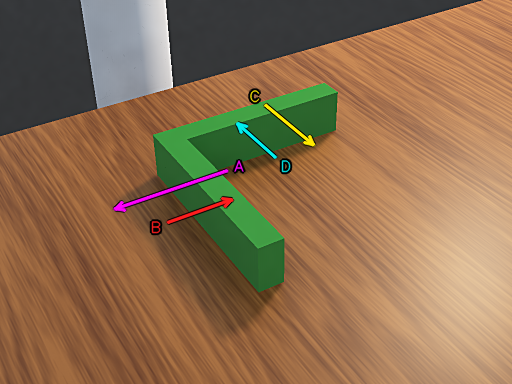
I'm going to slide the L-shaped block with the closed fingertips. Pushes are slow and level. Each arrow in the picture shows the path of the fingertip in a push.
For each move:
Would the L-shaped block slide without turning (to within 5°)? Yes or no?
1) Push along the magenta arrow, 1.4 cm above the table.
Yes
